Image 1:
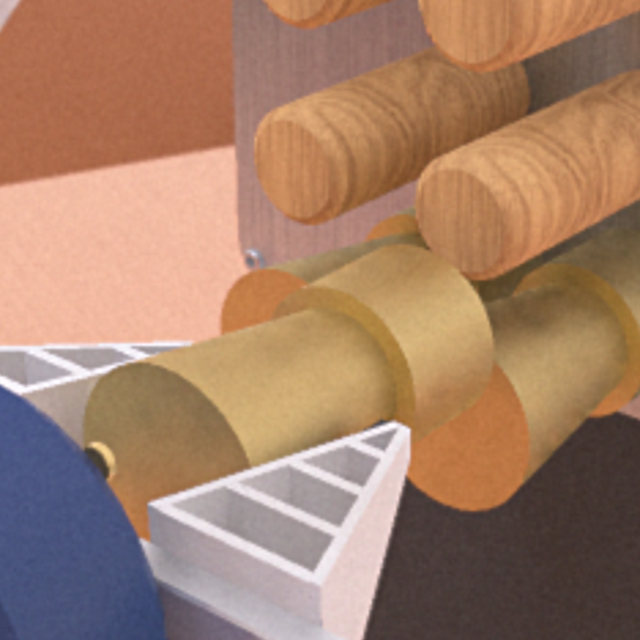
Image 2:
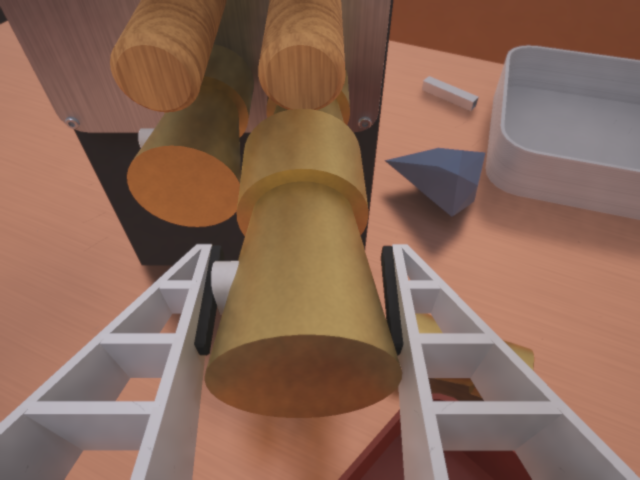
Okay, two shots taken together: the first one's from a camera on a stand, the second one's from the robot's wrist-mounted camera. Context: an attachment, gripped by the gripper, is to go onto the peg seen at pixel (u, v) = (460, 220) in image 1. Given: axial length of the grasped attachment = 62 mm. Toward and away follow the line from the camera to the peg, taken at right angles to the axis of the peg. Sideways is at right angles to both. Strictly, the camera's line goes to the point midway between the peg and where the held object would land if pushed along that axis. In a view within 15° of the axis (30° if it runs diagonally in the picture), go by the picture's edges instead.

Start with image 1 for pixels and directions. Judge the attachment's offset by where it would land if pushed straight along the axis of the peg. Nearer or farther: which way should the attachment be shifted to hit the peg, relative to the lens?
Nearer

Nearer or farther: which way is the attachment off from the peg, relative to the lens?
Farther

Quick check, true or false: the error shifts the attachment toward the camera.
False

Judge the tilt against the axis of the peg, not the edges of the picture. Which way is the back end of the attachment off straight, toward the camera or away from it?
Toward the camera, by 2°.

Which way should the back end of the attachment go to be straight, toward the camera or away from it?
Away from the camera, by 2°.

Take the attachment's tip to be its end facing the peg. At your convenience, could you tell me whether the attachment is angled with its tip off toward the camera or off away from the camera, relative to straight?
Away

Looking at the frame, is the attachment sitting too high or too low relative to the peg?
Too low
